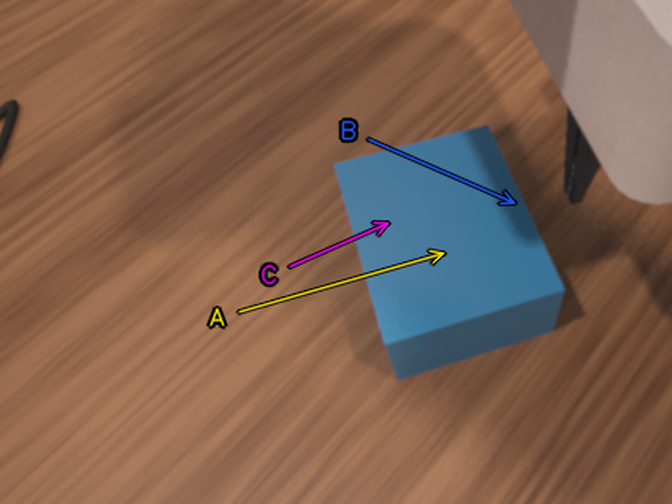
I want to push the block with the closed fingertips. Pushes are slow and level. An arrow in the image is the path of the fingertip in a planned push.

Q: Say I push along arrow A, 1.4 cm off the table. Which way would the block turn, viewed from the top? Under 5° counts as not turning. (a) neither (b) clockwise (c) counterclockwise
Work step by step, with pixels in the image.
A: The push goes from (239, 311) to (443, 253).
In the image, it goes mostly right.
The center of mass is at (444, 248).
The push's line passes through the center of mass.
Pushing right, through the center of mass, slides it with almost no turn.
Answer: a
